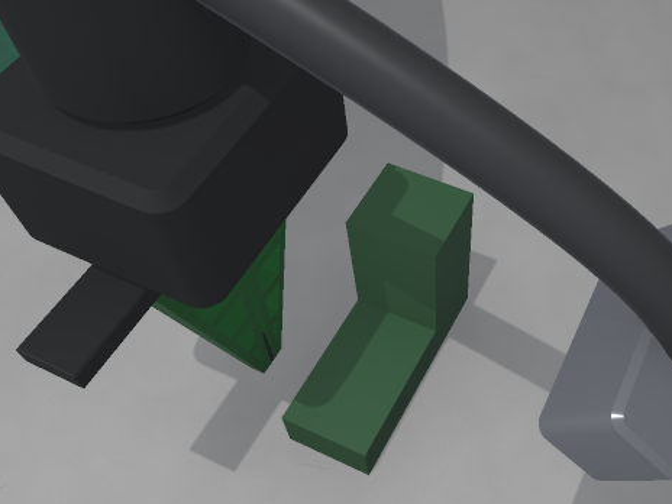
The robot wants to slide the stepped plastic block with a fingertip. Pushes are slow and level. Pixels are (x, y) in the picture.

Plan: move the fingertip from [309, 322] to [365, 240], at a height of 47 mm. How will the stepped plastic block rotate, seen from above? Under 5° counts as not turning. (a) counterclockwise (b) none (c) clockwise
c
